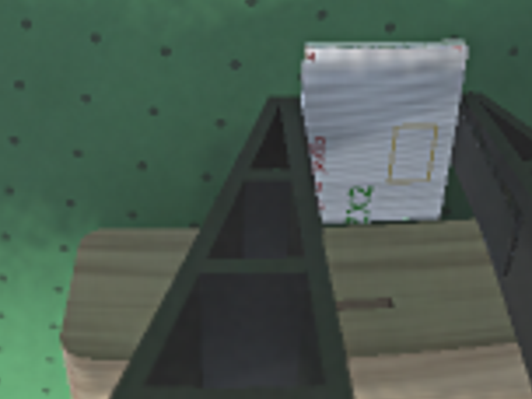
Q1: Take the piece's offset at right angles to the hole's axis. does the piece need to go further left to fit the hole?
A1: yes

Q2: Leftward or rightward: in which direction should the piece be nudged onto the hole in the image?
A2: Leftward
